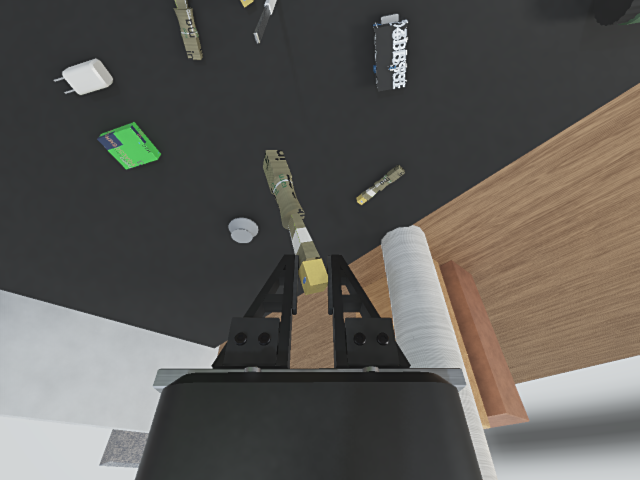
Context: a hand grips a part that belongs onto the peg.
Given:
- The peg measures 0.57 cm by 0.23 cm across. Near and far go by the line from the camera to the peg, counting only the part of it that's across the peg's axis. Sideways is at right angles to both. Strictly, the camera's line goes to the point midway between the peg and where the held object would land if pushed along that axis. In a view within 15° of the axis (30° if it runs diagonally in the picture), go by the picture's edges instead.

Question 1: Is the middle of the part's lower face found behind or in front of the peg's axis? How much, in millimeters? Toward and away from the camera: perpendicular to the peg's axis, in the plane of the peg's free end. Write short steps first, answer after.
Leading end at (272, 158), peg at (256, 38)
Gap along the axis ≈ 71.3 mm
Pushed straight on, it lands at (282, 97)
Its miss has a component of 46.3 px away from the viewer
Scale that way ≈ 1.57 px/mm
Offset = 46.3 / 1.57 = 29.5 mm
Answer: behind, 29.5 mm

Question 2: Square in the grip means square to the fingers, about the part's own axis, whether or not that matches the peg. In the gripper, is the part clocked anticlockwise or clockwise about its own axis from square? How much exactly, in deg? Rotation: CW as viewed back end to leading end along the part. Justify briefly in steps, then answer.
Across its leading end, its midline runs from (264, 158) to (280, 158)
Square in the fingers, that would run from (264, 160) to (280, 156)
So it's rolled about 15° clockwise
Answer: clockwise, 15°

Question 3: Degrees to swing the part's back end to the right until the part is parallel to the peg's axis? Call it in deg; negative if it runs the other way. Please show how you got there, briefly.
Leading end at (272, 158)
50 mm back along its center line: (298, 235)
If it were straight, that would be at (261, 226)
The difference has a component of 40.1 px to the right
At about 2.24 px/mm, that's 40.1 / 2.24 = 17.9 mm
Its back end leans asin(17.9 / 50) = 21° that way, so its leading end points to the left
Answer: -21

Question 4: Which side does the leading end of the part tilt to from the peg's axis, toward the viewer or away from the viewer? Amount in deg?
toward, 4°

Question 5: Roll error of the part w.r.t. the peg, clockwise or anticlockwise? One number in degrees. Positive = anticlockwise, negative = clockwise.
-27

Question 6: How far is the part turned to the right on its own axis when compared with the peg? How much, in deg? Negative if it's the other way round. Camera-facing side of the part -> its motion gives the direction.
27

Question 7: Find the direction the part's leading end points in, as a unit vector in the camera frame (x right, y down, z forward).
[-0.32, -0.82, 0.48]
